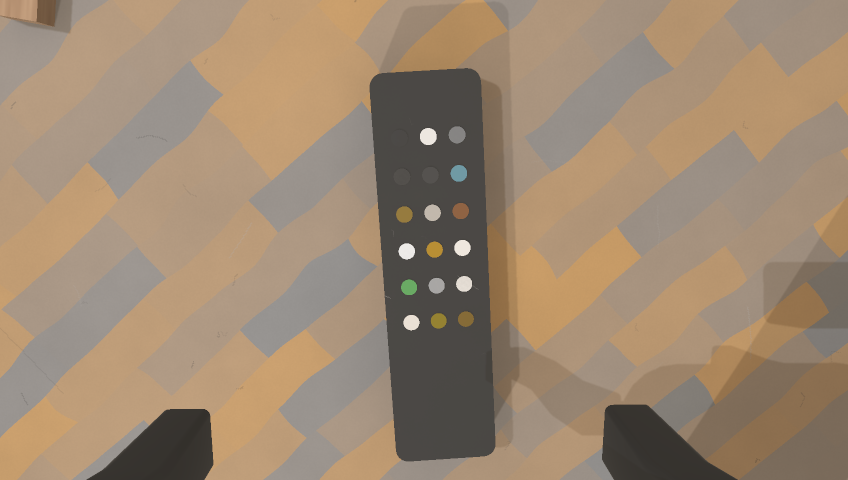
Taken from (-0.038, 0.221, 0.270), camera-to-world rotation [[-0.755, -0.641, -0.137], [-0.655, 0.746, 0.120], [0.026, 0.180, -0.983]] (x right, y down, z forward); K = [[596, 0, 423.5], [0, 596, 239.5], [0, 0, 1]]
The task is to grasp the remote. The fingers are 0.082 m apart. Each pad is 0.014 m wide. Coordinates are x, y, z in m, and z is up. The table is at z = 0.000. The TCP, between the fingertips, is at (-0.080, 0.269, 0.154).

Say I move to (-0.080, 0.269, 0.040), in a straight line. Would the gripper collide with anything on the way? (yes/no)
no

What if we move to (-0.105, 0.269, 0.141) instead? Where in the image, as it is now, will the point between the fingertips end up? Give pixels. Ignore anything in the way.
(489, 472)

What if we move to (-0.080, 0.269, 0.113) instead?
(409, 362)
